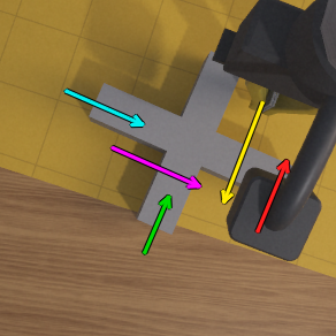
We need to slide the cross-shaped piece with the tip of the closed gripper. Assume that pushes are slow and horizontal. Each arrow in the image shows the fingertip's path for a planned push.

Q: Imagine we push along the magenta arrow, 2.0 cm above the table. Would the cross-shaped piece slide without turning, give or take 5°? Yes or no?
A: No
